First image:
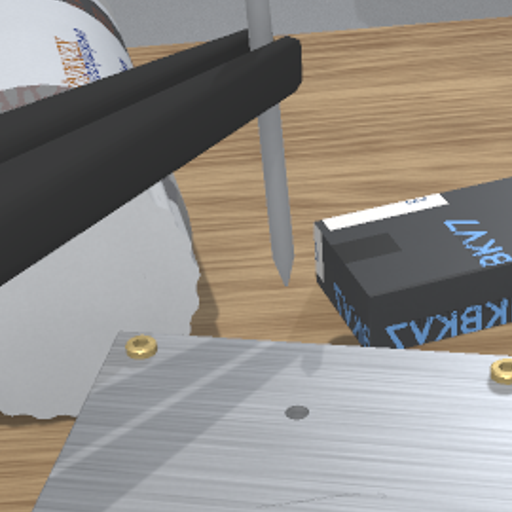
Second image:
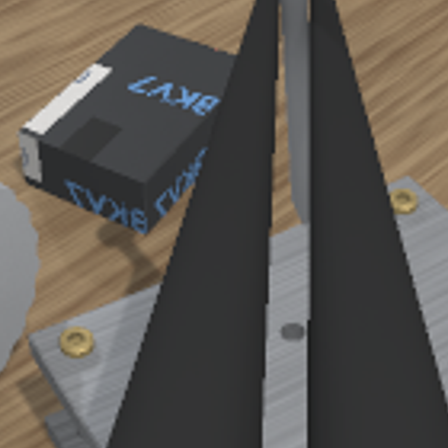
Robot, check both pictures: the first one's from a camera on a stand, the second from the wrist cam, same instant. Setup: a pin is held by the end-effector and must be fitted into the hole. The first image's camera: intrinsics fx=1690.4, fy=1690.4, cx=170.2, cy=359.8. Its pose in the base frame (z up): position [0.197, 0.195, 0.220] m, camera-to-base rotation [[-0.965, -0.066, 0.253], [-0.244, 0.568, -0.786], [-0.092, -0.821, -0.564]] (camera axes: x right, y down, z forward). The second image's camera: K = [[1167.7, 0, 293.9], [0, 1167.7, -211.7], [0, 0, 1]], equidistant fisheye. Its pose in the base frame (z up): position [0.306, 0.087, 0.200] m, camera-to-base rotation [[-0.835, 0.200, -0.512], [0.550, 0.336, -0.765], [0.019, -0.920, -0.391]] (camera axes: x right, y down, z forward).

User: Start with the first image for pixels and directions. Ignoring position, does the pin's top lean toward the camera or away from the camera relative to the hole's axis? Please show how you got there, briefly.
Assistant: If it were straight, the pin would be seen about 58° from end-on
It's seen about 61° from end-on
Its top leans 61 - 58 = 3° away from the camera, so its tip points toward the camera
Final answer: Away
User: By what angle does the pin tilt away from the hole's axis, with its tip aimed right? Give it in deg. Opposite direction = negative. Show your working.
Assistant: Tip at [286, 285]
30 mm back along its center line: [266, 89]
If it were straight, that would be at [274, 93]
The difference has a component of 7.8 px left
At about 7.58 px/mm, that's 7.8 / 7.58 = 1.0 mm
Its top leans asin(1.0 / 30) = 2° that way, so its tip points right
Final answer: 2
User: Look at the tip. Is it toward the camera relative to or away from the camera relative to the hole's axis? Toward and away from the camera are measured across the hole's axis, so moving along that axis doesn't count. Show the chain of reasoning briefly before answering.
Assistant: The first image: tip at [286, 285], hole at [297, 412]
The second image: tip at [304, 225], hole at [293, 332]
Let g be the gap along the axis, d the offset away from the first image's camera, and s the offset to the right in the first image
s ≈ -0.4 mm
In the first image it looks 18.0 mm out along the axis: 0.8 g + 0.59 d = 18.0
In the second image it looks 1.1 mm across the axis (right is positive): -0.74 d + 0.68 s = 1.1
Solving: g = 23.9 mm, d = -1.9 mm
Final answer: Toward
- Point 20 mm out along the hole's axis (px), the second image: [295, 236]
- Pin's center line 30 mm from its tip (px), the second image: [296, 39]
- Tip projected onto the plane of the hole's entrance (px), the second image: [300, 340]
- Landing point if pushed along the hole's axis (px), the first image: [294, 420]
